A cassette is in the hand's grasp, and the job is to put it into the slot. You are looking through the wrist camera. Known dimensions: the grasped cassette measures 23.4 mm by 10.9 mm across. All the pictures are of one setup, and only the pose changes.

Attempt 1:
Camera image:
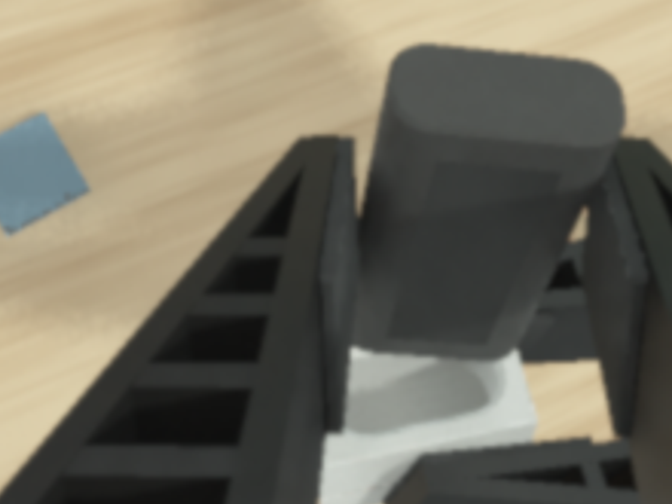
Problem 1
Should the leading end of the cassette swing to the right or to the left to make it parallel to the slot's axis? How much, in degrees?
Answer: Right, 7 degrees
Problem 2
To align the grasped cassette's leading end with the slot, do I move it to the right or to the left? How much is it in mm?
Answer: Left, 1.4 mm
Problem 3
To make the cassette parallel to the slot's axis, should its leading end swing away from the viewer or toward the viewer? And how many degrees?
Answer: Away, 2 degrees
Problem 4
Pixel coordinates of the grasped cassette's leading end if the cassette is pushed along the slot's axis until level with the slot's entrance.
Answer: [423, 390]
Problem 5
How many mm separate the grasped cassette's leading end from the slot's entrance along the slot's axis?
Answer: 22.9 mm

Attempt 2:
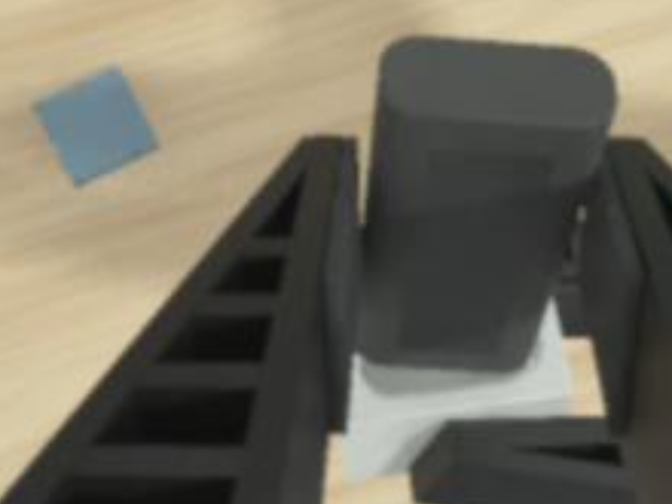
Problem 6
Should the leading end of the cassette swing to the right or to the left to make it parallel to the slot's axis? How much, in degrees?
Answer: Right, 6 degrees
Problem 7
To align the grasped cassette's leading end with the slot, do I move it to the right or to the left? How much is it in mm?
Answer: Right, 0.5 mm
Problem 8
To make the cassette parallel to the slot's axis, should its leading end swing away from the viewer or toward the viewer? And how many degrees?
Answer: Away, 7 degrees
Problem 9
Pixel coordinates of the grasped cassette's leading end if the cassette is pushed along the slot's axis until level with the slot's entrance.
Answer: [440, 371]
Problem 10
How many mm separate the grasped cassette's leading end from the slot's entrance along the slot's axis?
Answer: 11.8 mm

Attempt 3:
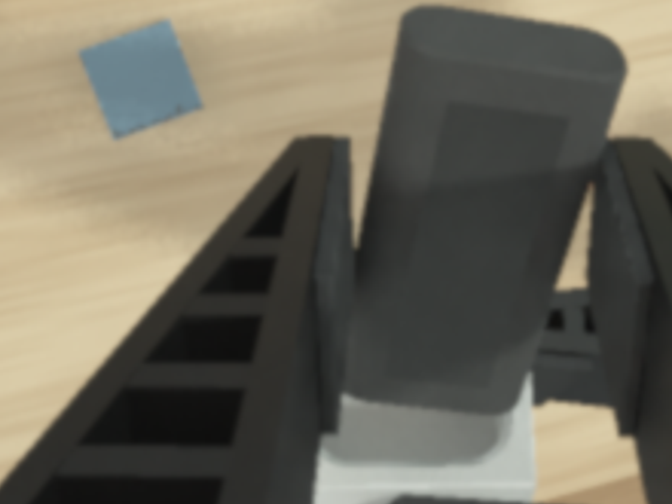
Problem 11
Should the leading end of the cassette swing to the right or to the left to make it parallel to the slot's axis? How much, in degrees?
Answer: Right, 11 degrees
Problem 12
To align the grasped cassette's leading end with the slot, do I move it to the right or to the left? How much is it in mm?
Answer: Left, 2.2 mm
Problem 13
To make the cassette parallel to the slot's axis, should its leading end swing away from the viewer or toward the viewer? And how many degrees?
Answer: Away, 26 degrees
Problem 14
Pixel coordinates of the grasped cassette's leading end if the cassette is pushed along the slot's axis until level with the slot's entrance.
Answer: [425, 405]
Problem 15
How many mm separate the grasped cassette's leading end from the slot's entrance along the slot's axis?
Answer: 9.8 mm

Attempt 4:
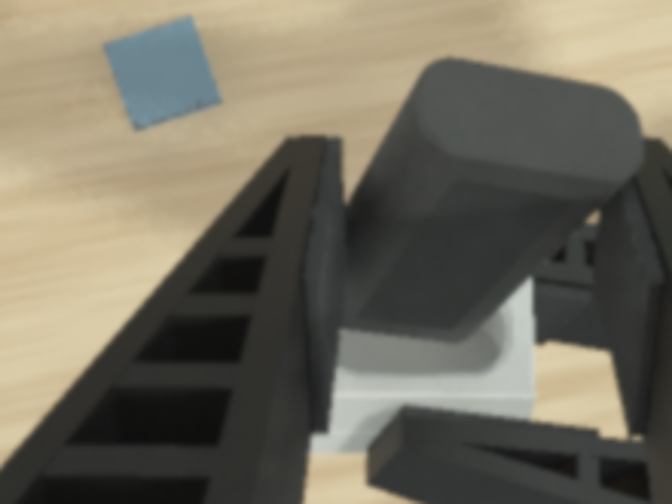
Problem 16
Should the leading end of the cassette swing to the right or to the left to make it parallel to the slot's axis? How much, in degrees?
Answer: Right, 17 degrees
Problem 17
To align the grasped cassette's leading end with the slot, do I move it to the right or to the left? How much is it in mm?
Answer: Right, 2.6 mm
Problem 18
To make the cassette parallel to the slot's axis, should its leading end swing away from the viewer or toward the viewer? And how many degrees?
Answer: Toward, 4 degrees
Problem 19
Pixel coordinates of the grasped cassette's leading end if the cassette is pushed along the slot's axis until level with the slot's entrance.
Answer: [394, 325]
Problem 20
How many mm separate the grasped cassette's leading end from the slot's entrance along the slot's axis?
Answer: 8.4 mm

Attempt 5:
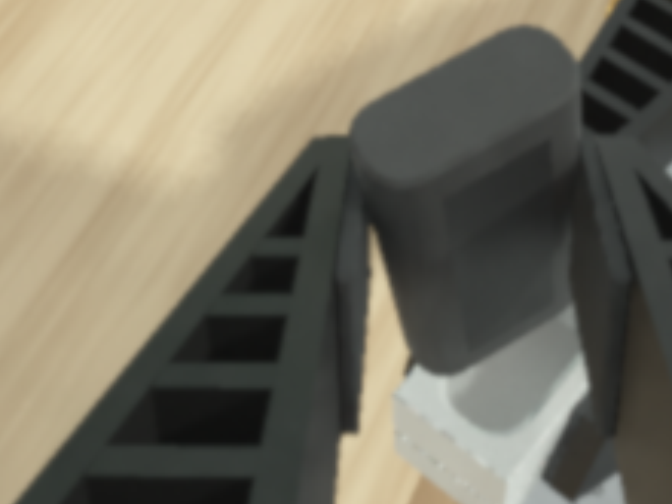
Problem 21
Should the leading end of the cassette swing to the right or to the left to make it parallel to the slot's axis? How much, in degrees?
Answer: Left, 5 degrees
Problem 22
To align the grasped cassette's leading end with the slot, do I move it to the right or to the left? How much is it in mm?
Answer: Right, 4.9 mm
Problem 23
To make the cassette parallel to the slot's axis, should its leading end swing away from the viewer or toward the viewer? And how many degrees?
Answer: Toward, 2 degrees
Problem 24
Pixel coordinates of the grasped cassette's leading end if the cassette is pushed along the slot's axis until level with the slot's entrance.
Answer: [486, 344]
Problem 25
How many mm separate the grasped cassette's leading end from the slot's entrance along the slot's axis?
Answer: 10.2 mm

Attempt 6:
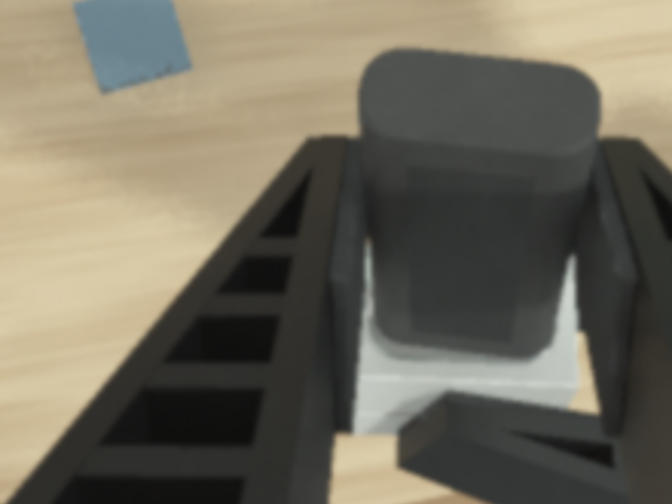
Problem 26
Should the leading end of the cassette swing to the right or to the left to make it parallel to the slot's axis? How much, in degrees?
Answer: Left, 5 degrees
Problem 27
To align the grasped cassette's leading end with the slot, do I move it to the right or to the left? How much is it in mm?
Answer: Left, 0.8 mm
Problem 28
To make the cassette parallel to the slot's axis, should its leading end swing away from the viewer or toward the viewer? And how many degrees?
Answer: 0 degrees
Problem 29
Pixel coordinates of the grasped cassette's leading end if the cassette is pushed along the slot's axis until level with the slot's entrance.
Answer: [458, 334]
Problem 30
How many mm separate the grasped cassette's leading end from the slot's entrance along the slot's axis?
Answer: 6.4 mm

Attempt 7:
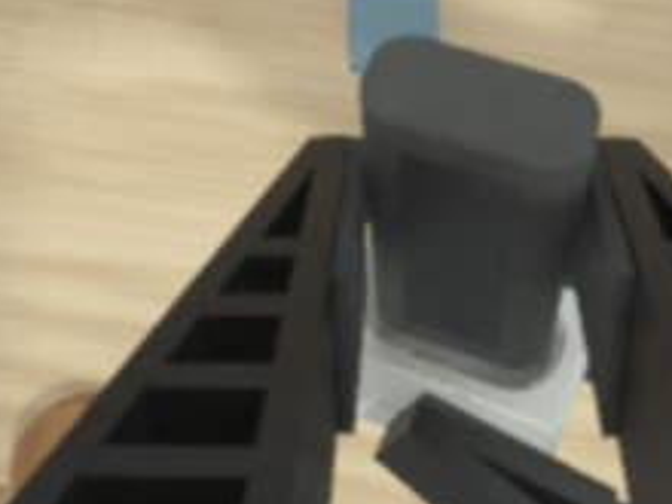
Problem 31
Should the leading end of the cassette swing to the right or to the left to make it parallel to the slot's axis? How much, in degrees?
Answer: 0 degrees
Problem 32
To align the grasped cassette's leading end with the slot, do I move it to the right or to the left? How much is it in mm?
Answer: Right, 0.1 mm
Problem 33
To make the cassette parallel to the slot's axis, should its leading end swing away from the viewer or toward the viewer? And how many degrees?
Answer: 0 degrees
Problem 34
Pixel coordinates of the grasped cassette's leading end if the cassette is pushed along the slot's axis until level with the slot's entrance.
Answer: [464, 321]
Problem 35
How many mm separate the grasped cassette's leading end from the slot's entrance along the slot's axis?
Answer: 1.8 mm

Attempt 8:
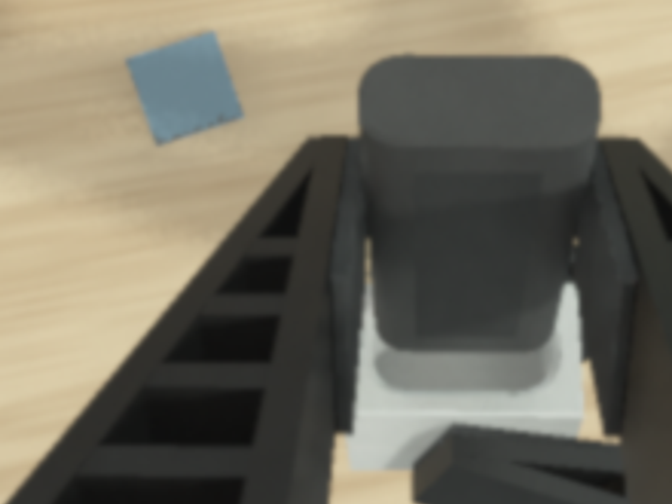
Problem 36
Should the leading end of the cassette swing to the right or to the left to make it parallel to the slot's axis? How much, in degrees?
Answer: 0 degrees
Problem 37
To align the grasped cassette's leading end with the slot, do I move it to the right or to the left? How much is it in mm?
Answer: 0.0 mm
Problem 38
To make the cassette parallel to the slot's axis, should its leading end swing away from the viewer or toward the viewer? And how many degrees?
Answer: 0 degrees
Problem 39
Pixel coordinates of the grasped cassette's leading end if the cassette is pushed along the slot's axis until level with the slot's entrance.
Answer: [462, 346]
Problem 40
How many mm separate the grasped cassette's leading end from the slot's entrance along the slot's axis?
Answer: 9.8 mm
